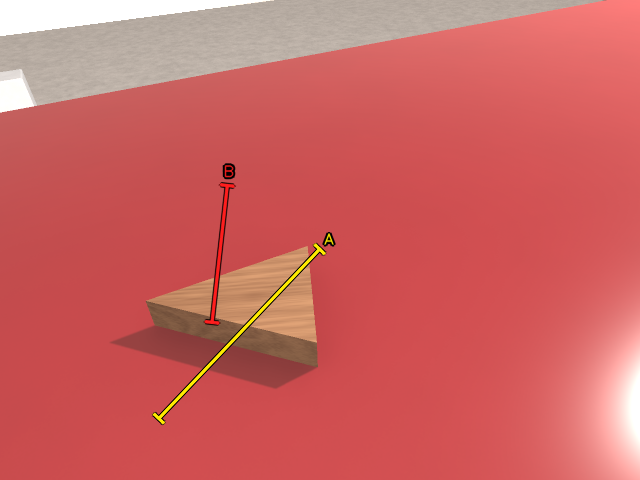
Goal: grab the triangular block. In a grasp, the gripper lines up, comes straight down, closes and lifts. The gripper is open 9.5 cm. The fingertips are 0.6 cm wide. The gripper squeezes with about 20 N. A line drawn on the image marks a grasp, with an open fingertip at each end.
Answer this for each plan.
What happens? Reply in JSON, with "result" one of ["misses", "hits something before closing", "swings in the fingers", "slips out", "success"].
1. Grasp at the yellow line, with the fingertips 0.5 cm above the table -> {"result": "success"}
